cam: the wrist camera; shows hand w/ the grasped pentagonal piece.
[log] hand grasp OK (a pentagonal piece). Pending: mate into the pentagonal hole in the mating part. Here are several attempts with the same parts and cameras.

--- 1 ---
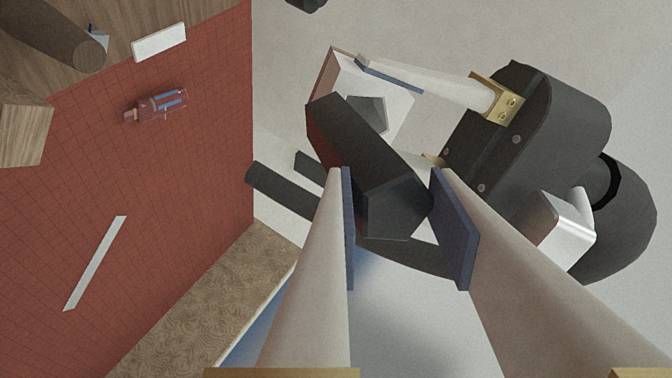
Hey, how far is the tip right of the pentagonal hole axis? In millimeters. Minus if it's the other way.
-15

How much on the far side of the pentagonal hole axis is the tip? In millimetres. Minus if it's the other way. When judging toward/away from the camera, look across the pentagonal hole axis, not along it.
-8

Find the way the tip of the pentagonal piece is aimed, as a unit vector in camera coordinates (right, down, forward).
[-0.27, -0.49, 0.83]

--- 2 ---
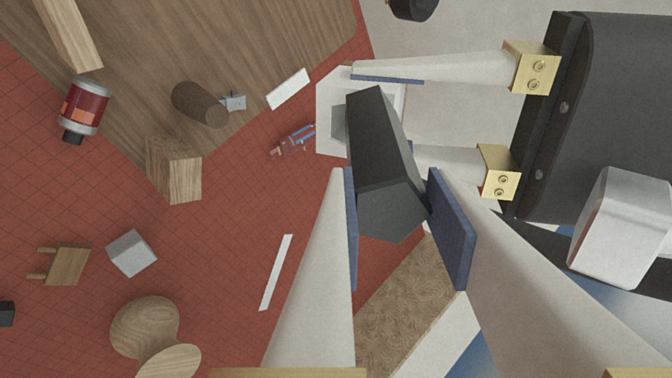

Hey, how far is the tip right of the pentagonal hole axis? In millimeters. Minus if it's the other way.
8

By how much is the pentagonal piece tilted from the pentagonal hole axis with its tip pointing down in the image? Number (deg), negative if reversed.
-1

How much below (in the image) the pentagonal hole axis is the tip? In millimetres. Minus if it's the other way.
-10

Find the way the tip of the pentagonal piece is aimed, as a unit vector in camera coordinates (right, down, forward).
[0.00, -0.55, 0.84]

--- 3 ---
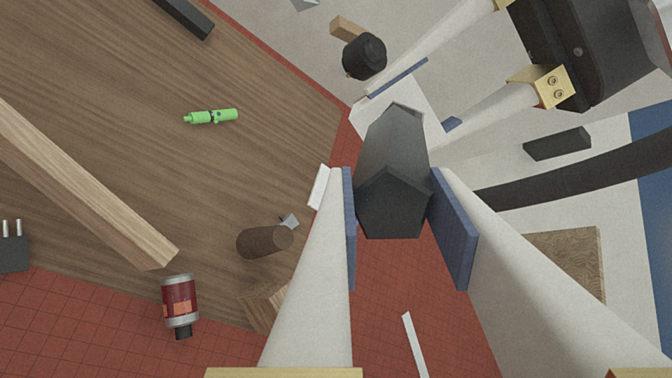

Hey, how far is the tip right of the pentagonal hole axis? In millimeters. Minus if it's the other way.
-2

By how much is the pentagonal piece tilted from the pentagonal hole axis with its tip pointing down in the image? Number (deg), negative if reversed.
-1

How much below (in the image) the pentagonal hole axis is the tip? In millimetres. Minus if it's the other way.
-3

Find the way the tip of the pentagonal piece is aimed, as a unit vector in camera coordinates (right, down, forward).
[0.16, -0.41, 0.90]

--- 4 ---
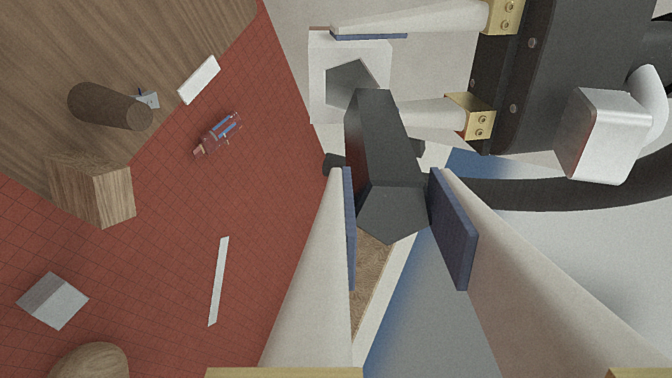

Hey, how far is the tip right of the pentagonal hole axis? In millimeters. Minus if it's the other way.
7

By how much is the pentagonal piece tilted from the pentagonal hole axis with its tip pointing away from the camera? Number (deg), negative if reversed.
1

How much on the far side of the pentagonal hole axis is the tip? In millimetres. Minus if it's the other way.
9

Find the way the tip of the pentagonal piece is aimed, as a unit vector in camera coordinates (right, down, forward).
[0.00, -0.55, 0.84]

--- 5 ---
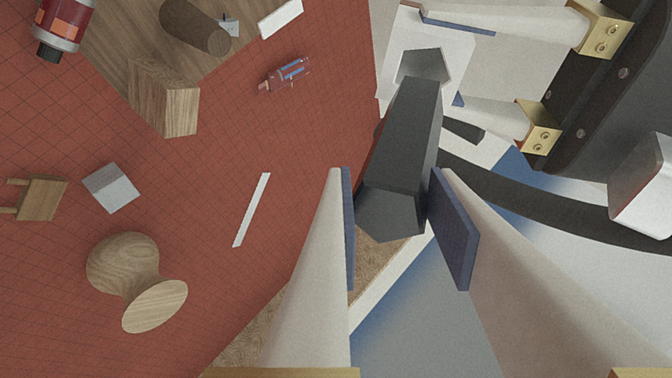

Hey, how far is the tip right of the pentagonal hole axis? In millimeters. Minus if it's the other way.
-1

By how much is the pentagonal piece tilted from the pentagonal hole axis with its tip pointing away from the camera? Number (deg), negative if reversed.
2

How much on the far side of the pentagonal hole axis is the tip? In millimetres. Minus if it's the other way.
4

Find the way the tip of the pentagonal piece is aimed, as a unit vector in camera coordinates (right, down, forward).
[0.29, -0.59, 0.75]

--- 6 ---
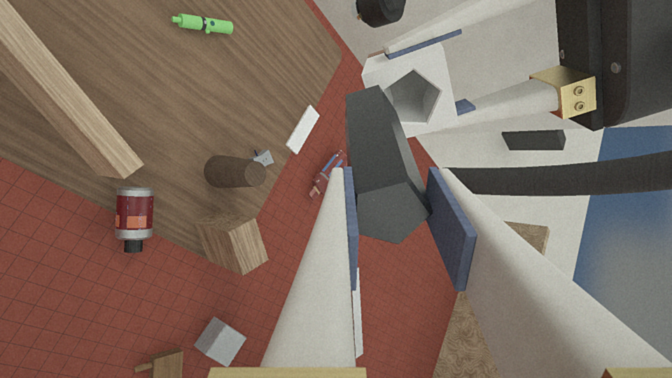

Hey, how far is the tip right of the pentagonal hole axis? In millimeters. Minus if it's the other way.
-20

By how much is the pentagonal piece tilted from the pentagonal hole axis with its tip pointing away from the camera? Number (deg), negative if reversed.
-3

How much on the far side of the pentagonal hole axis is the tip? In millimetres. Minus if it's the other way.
2

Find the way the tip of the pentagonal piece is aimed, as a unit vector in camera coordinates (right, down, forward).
[0.00, -0.55, 0.84]

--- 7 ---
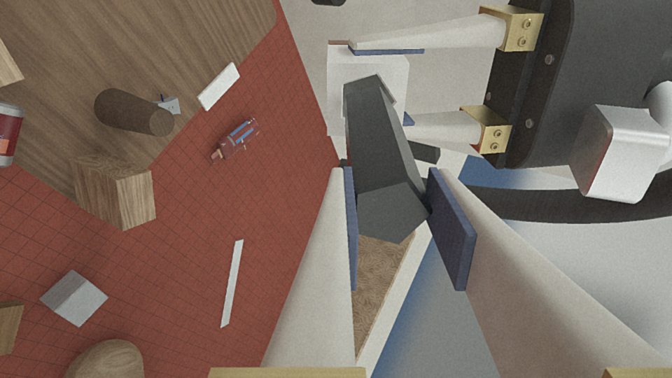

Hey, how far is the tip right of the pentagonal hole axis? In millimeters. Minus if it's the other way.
0

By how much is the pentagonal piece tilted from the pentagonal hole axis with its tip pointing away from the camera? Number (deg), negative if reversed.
0

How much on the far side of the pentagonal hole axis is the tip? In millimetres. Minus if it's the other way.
0

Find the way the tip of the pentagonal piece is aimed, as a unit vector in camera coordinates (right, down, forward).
[0.00, -0.55, 0.84]

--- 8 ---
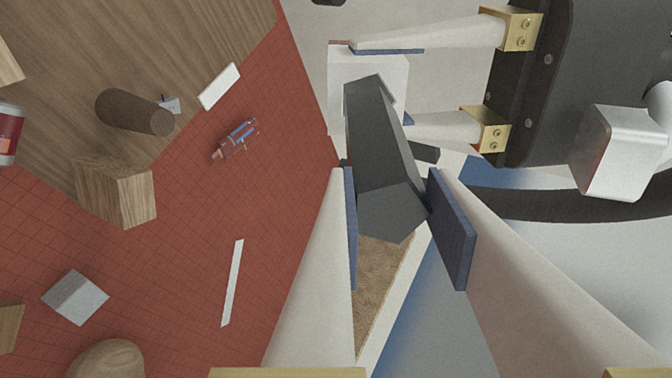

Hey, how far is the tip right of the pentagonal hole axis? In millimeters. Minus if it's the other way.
0

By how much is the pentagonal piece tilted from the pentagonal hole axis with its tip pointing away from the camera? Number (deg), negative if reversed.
0

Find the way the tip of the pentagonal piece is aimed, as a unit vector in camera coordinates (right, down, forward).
[0.00, -0.54, 0.84]
